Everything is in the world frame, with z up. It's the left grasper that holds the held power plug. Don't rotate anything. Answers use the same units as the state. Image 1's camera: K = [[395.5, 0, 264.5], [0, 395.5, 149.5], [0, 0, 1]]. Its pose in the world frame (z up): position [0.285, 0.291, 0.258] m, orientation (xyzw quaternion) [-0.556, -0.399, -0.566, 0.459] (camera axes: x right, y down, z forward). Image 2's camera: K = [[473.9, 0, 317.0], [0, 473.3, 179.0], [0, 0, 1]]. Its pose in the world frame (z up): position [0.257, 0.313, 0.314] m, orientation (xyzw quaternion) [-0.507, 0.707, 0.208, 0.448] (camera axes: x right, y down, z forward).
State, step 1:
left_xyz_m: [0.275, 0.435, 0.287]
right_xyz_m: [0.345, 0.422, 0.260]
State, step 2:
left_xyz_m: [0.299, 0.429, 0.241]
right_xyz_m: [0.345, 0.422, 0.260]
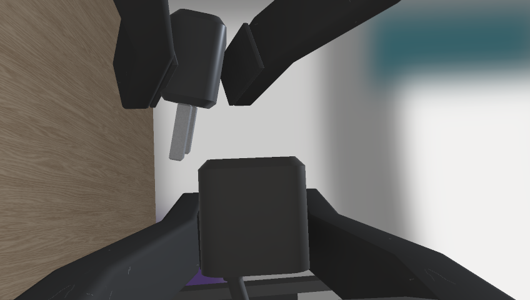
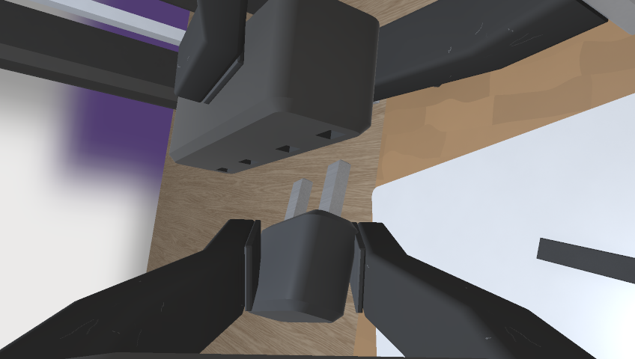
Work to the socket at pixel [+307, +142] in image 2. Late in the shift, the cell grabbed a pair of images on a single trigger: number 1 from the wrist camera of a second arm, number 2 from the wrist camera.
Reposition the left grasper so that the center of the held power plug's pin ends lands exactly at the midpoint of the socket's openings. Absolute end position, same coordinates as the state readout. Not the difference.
[0.296, 0.409, 0.258]
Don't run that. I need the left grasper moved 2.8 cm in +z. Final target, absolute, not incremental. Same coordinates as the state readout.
[0.299, 0.429, 0.269]
